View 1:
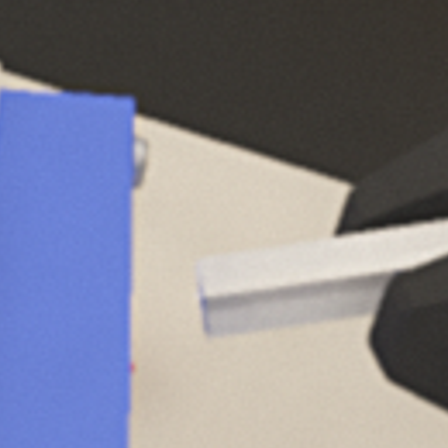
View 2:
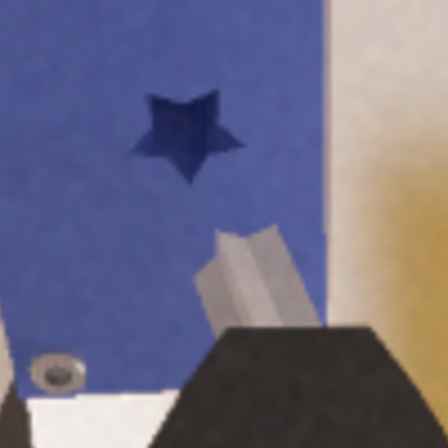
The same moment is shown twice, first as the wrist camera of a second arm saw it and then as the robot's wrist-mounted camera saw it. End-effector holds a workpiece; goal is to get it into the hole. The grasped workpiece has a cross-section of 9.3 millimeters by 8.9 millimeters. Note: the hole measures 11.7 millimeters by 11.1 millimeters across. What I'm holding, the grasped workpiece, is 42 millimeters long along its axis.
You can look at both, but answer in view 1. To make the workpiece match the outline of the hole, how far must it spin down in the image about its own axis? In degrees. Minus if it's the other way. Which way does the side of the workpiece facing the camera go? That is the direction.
8

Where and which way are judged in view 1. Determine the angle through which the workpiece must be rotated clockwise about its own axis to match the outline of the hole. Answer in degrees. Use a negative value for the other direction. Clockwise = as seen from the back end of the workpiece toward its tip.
-8

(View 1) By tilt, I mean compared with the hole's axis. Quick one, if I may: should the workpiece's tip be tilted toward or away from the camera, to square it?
Toward

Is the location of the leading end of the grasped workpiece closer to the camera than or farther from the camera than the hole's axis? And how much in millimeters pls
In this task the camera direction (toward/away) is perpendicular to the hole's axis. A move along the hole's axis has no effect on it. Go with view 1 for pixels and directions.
farther, 3 mm

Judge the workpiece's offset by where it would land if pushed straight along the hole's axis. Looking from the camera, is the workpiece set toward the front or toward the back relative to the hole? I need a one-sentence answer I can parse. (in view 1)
It is set toward the back.

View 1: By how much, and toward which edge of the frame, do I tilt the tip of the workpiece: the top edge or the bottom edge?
13° toward the top edge

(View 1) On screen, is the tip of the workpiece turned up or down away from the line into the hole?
down

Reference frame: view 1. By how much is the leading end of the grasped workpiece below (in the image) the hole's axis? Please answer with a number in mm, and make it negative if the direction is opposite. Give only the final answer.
-9

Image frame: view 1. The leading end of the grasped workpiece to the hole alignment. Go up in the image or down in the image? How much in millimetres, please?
down, 9 mm

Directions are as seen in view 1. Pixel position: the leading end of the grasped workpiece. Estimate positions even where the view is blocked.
(199, 299)

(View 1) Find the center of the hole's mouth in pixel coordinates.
(118, 373)

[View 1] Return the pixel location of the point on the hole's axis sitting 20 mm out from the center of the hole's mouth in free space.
(293, 388)

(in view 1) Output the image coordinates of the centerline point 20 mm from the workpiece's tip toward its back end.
(374, 274)

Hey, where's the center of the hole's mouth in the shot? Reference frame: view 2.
(185, 133)

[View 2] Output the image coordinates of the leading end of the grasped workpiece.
(240, 256)

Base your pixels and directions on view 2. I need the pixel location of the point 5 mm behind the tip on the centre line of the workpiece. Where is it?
(255, 291)

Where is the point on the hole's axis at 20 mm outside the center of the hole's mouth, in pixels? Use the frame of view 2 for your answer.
(185, 262)

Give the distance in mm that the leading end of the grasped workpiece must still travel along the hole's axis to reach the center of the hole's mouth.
9 mm

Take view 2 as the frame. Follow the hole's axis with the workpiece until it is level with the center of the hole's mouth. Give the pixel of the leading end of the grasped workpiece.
(237, 202)

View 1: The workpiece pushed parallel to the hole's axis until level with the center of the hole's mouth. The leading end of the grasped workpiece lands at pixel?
(124, 293)

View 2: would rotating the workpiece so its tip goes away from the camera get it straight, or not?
yes

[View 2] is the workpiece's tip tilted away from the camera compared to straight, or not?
no
